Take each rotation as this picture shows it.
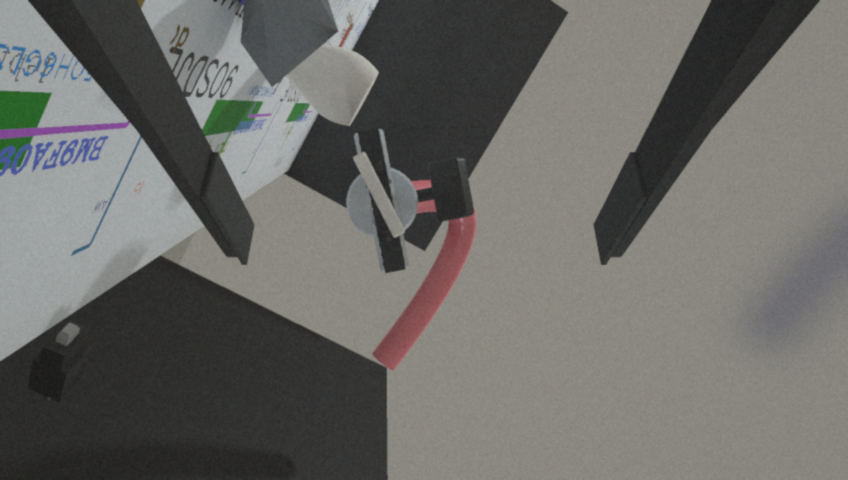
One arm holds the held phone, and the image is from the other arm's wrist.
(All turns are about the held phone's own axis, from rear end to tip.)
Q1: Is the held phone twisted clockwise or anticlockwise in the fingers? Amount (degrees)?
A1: 16 deg anticlockwise

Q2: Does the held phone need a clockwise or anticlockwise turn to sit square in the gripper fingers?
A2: clockwise
